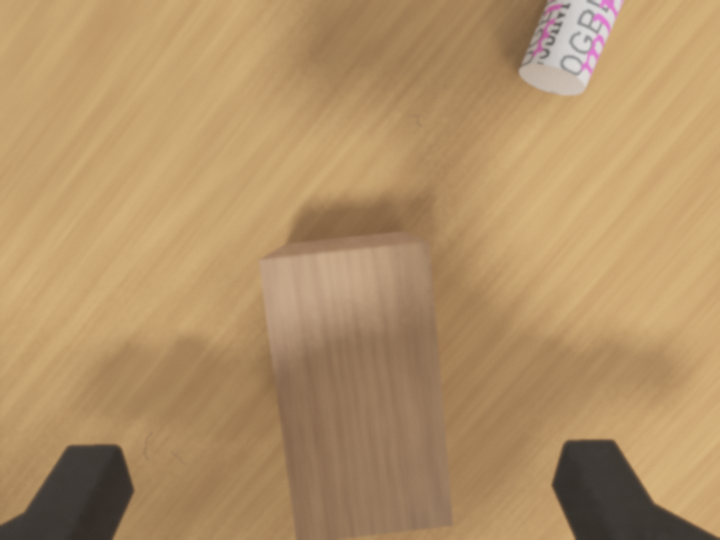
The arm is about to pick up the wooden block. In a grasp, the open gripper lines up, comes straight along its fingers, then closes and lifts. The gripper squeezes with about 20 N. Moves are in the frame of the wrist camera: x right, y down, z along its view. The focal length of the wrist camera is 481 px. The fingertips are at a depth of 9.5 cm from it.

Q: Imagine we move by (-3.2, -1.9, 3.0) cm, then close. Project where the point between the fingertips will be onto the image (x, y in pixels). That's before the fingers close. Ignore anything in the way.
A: (226, 346)

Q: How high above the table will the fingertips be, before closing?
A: 0.6 cm

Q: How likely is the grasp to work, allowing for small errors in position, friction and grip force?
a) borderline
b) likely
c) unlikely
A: c

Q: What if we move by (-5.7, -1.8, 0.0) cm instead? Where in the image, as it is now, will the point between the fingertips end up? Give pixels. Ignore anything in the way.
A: (57, 376)

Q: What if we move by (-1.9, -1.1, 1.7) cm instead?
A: (267, 390)

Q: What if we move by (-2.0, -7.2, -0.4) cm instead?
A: (239, 91)

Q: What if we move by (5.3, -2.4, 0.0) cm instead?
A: (611, 344)
